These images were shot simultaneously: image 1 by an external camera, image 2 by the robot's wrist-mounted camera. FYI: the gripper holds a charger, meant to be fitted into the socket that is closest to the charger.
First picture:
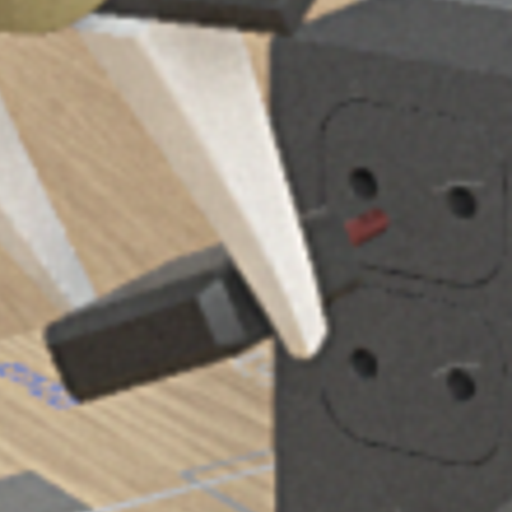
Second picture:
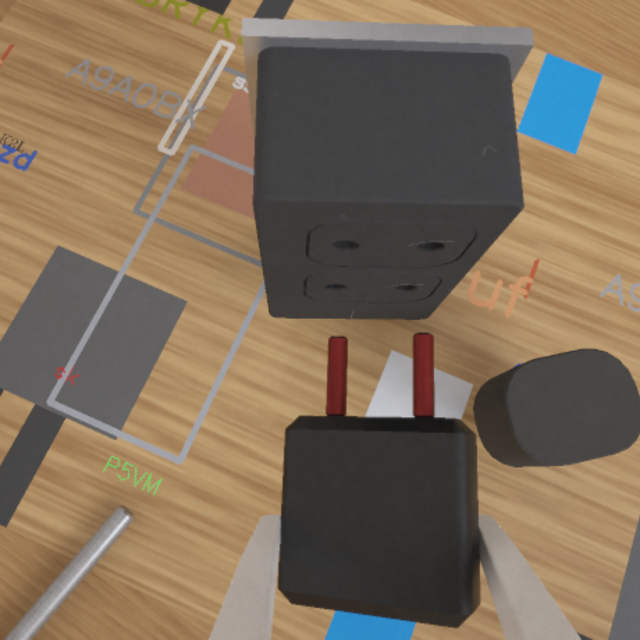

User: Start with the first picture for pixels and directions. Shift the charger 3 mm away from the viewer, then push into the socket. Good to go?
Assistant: Not yet. That move goes the wrong way. Swing the charger's back end 3° toward the viewer, pivoting on its tip. Turn it 26° clockwise, as seen from its back end. Shift the charger 3 mm toward the viewer. Then slide it straight in.
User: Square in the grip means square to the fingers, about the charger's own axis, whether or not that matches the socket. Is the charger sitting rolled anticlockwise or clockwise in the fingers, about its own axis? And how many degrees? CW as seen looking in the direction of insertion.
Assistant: 23° anticlockwise
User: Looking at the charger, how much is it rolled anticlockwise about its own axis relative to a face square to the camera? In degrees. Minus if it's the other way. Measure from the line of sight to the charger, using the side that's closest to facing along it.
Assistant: -8
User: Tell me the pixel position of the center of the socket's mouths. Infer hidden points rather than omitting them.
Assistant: (411, 194)
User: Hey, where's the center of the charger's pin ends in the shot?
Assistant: (335, 234)
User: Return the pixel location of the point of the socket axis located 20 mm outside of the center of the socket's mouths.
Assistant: (345, 227)
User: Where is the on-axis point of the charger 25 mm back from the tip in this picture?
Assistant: (243, 284)
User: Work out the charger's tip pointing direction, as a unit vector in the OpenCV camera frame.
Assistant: [0.54, -0.38, 0.75]
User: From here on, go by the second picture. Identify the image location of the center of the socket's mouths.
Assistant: (388, 246)
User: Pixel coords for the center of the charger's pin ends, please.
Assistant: (379, 335)
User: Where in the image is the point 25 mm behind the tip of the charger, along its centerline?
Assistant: (378, 456)
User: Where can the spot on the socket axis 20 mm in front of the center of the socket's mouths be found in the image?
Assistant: (390, 335)
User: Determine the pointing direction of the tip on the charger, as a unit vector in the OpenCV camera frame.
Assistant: [0.03, -0.97, 0.24]
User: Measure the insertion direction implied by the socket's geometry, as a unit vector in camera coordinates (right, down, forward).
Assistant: [0.00, -0.96, 0.29]
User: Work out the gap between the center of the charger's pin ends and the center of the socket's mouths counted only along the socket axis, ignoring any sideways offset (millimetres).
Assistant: 20
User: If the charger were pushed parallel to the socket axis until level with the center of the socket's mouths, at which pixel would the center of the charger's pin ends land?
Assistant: (377, 248)
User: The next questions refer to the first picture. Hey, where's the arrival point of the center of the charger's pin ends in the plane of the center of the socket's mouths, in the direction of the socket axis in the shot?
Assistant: (400, 201)
